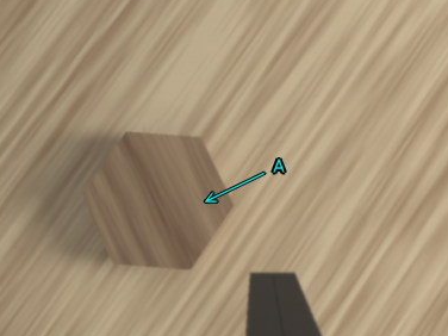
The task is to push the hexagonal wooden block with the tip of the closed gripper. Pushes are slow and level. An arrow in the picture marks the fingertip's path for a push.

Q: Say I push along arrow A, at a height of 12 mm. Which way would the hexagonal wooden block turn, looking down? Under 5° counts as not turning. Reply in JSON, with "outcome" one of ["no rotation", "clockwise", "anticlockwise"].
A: {"outcome": "clockwise"}
